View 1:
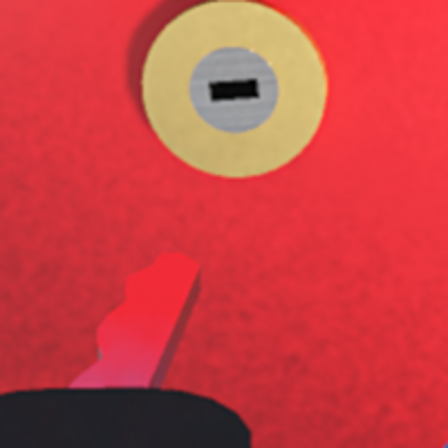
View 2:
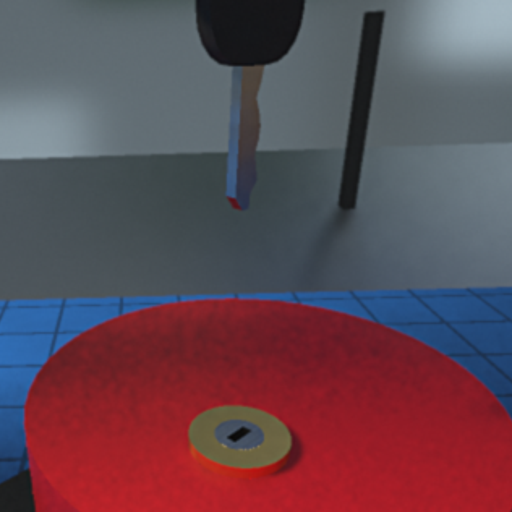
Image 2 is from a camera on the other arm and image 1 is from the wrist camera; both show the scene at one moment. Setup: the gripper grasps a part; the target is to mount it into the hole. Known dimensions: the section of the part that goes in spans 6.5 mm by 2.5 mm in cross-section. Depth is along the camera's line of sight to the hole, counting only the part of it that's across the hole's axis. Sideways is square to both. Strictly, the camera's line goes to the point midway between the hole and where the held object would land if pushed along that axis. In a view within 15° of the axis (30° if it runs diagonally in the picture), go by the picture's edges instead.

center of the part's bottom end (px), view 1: (171, 265)
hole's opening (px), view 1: (234, 90)
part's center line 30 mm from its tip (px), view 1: (91, 429)
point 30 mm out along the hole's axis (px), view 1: (197, 155)
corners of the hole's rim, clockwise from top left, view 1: (208, 81), (257, 78), (259, 98), (210, 101)
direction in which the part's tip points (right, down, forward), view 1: [-0.01, -0.22, 0.97]
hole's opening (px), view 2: (239, 434)
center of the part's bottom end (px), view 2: (240, 208)
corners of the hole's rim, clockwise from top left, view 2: (225, 437), (243, 426), (252, 431), (235, 443)
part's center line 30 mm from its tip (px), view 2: (250, 48)
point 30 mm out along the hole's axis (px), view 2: (246, 329)
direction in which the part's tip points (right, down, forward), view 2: [0.03, 0.89, 0.45]
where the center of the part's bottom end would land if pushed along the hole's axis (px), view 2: (227, 434)
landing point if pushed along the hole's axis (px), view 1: (251, 102)
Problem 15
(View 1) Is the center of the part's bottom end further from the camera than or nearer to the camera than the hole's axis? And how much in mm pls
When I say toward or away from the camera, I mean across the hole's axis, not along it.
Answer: 0 mm
